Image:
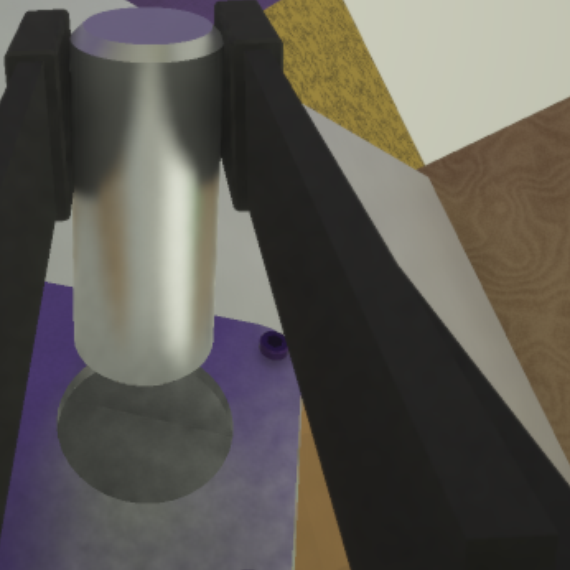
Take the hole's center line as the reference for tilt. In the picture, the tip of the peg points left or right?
right
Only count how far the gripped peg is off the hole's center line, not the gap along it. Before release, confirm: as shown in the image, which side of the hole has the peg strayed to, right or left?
Left
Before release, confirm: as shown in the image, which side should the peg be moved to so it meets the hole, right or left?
Right
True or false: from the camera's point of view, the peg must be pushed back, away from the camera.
False
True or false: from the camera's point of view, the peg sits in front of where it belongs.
False
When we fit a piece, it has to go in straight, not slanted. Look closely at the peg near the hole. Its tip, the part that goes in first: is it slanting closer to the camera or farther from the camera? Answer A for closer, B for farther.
A
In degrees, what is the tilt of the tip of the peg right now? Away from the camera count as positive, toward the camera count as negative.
-6°
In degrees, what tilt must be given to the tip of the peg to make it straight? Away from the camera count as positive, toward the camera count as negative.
+6°
